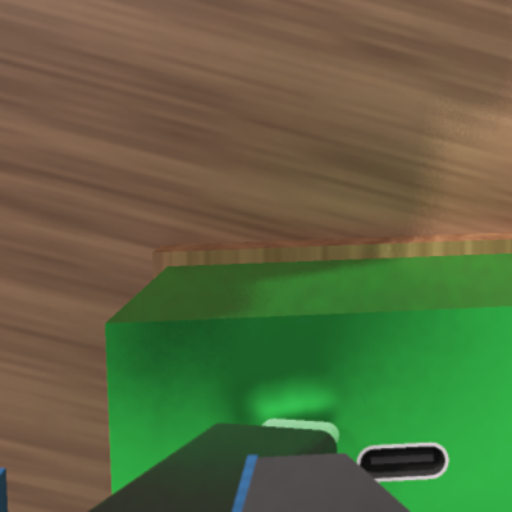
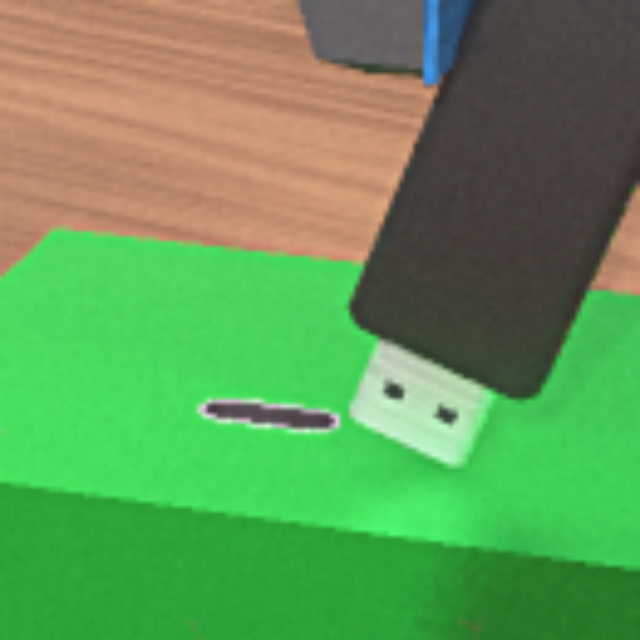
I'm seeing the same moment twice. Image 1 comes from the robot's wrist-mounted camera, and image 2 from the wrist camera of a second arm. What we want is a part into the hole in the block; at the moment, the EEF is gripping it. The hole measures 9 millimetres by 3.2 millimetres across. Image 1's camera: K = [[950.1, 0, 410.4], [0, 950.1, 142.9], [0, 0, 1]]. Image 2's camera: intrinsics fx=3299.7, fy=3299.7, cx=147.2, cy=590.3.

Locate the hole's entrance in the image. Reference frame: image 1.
x=402, y=462

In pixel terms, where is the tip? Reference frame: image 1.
x=301, y=431

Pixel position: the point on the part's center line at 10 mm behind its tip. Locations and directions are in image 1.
x=260, y=467

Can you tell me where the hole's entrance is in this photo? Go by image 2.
x=269, y=415

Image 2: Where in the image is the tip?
x=406, y=438

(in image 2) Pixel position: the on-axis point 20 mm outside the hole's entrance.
x=276, y=127

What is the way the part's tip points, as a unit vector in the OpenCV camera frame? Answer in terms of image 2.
[-0.32, 0.80, 0.51]

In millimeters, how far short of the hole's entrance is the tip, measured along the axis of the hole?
1.5 mm

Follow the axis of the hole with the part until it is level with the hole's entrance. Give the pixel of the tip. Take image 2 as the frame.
x=405, y=459

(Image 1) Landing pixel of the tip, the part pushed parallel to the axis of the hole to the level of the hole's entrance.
x=302, y=426

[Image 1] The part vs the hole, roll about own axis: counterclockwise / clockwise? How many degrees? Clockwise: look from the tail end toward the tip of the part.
0.0°

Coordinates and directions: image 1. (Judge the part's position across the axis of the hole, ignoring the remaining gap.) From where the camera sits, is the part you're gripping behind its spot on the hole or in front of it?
In front

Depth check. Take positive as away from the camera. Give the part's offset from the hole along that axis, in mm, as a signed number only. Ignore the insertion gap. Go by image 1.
-4.2

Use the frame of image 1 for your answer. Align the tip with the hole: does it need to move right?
yes

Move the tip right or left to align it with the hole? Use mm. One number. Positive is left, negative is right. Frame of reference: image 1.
-10.4

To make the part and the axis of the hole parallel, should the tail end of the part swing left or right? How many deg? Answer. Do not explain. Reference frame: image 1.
19.6° right
